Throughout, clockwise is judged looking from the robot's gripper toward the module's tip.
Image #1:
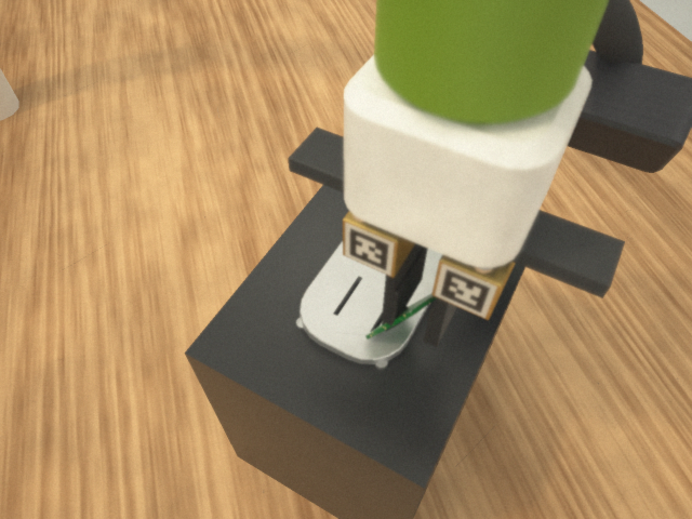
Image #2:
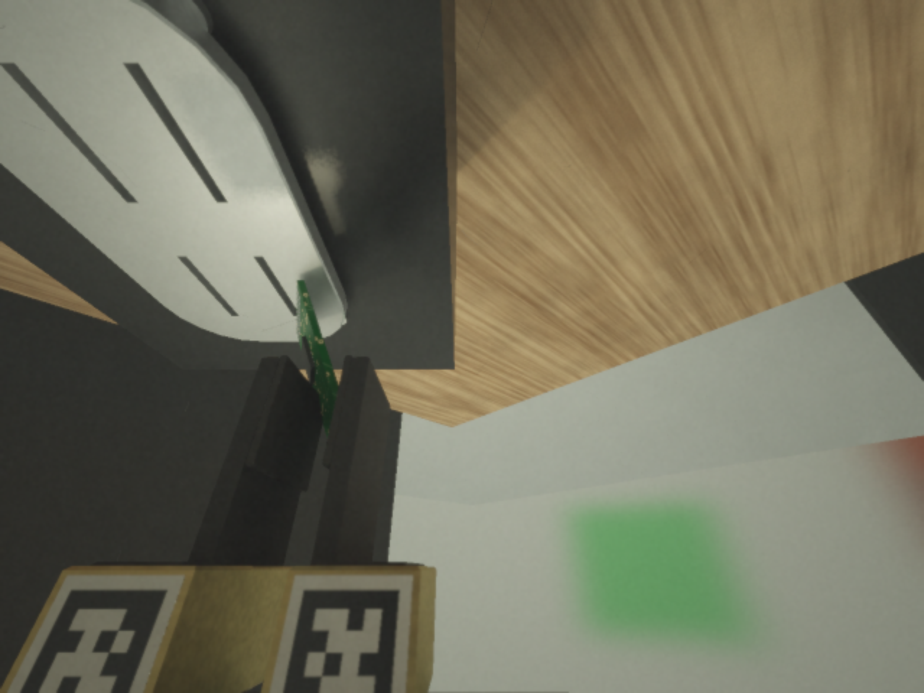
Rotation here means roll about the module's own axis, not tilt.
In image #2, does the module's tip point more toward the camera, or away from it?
Away

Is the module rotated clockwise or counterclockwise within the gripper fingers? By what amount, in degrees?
23° clockwise
